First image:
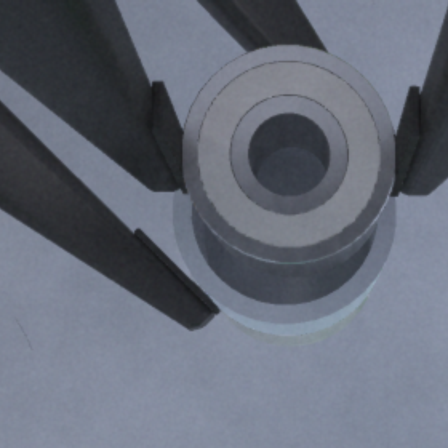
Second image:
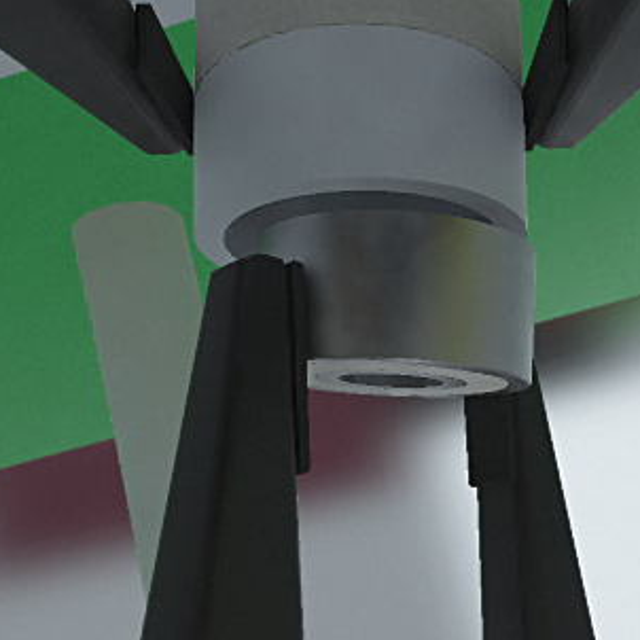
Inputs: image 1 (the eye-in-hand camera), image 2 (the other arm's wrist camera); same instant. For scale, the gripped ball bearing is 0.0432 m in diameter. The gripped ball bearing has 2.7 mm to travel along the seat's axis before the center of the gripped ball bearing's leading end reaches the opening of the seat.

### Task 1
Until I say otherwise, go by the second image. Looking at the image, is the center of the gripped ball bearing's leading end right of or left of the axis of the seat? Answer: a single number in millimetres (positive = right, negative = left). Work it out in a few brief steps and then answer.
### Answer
Leading end at (396, 255), seat at (362, 245)
Gap along the axis ≈ 2.7 mm
Pushed straight in, it lands at (396, 238)
Its miss has a component of 34.6 px right
Scale that way ≈ 6.32 px/mm
Offset = 34.6 / 6.32 = 5.5 mm
Answer: +5.5
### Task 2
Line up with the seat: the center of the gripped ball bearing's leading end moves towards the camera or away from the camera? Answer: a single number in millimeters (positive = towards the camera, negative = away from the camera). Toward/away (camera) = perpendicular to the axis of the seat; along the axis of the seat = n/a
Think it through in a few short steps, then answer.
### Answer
The second image: leading end at (396, 255), seat at (362, 245)
The first image: leading end at (292, 183), seat at (285, 212)
Let g be the gap along the axis, d the offset away from the second image's camera, and s the offset to the right in the second image
s ≈ 5.5 mm
In the second image it looks 1.5 mm out along the axis: 0.94 g + 0.33 d - 0.01 s = 1.5
In the first image it looks 6.3 mm out along the axis: 0.31 g - 0.74 d + 0.59 s = 6.3
Solving: g = 2.7 mm, d = -3.0 mm
Answer: -3.0
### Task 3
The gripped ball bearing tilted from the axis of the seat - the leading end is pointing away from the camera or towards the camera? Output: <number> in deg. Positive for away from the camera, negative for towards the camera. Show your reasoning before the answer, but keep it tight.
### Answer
If it were straight, the gripped ball bearing would be seen about 71° from end-on
It's seen about 74° from end-on
Its back end leans 74 - 71 = 3° away from the camera, so its leading end points towards the camera
Answer: -3
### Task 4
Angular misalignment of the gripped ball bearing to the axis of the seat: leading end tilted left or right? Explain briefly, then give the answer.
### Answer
Leading end at (396, 255)
10 mm back along its center line: (393, 318)
If it were straight, that would be at (398, 318)
The difference has a component of 4.3 px left
At about 6.43 px/mm, that's 4.3 / 6.43 = 0.7 mm
Its back end leans asin(0.7 / 10) = 4° that way, so its leading end points right
Answer: Right
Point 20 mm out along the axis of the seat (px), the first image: (281, 180)
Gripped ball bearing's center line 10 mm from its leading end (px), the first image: (291, 169)
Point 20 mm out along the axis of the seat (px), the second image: (363, 368)
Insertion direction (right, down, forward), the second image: [-0.02, -1.00, 0.10]
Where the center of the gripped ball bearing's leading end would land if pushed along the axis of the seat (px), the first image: (292, 187)
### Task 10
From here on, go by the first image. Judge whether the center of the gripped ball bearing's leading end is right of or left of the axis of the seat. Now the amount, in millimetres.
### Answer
2.3 mm right
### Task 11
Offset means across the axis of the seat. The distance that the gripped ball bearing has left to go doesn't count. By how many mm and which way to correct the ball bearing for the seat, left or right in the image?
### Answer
2.3 mm left
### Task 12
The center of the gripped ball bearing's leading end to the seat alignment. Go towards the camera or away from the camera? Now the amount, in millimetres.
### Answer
5.8 mm towards
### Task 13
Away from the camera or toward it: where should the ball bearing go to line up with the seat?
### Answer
Toward it
